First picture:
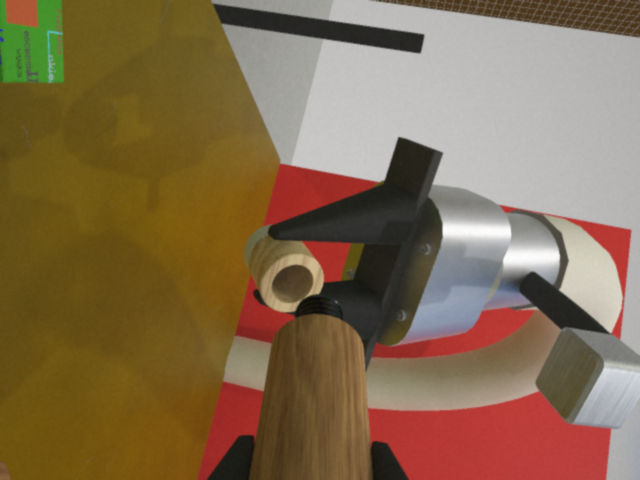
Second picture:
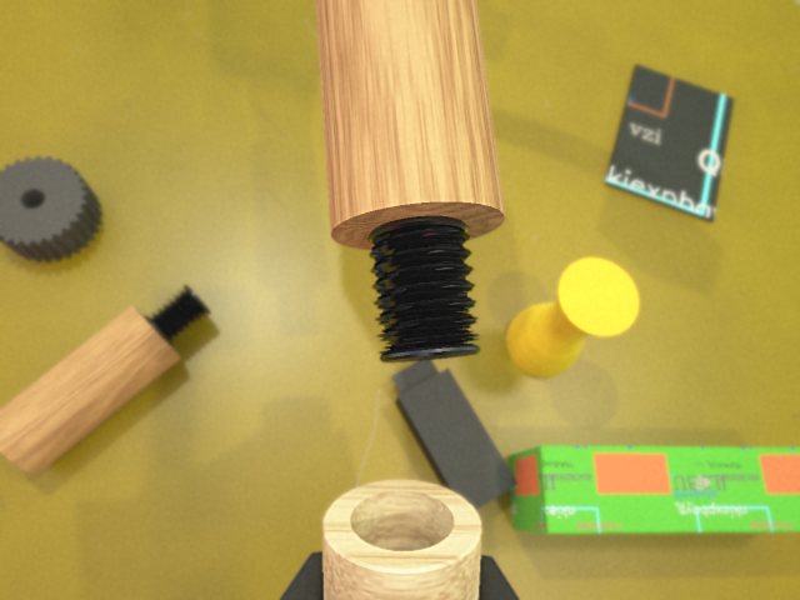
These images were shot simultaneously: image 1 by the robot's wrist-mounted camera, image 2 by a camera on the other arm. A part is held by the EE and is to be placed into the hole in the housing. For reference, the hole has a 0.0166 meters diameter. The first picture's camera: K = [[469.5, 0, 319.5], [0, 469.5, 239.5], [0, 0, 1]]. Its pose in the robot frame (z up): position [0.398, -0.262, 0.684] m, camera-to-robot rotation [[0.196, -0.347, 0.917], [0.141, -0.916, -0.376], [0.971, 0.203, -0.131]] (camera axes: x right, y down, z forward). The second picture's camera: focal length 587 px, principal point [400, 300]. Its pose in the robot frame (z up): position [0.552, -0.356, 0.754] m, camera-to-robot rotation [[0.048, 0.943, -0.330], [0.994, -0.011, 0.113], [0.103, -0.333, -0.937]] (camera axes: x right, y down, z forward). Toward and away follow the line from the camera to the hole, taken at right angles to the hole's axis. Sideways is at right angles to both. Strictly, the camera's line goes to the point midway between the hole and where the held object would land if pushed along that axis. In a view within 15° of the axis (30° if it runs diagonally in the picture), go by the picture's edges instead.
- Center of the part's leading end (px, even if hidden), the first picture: [319, 313]
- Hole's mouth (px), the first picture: [292, 284]
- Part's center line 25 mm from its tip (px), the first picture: [316, 364]
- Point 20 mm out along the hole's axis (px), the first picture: [310, 312]
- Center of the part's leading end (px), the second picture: [430, 358]
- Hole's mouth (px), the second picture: [402, 518]
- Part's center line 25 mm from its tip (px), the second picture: [414, 198]
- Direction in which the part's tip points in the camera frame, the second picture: [0.09, 0.98, -0.15]
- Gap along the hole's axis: 26.8 mm
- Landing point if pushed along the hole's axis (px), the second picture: [426, 518]
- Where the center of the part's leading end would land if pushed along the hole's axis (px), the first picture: [294, 275]
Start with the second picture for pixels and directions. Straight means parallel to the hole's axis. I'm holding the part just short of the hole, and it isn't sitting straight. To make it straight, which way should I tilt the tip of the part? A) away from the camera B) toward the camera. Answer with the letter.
A
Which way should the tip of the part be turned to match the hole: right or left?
Left
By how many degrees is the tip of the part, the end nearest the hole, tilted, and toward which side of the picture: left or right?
7° to the right
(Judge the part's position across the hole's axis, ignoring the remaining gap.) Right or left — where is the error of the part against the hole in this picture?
Right
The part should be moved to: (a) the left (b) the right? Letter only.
a
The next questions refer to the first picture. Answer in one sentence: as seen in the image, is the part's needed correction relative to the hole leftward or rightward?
Its needed correction is leftward.
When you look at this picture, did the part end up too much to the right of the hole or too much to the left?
right
